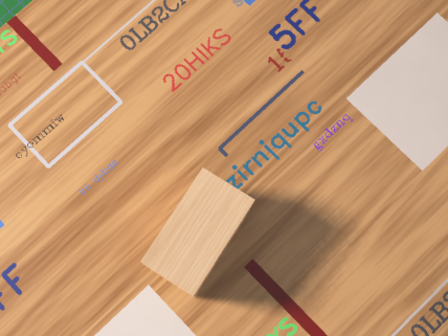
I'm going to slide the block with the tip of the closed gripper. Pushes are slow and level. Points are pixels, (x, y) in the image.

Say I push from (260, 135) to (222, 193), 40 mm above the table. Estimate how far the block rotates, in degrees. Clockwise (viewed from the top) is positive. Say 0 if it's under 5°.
0
